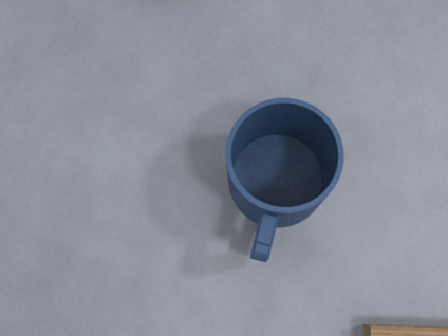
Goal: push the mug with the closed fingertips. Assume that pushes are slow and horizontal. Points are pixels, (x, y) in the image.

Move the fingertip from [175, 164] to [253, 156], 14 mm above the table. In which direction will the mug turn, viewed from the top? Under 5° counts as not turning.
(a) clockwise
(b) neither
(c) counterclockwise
a
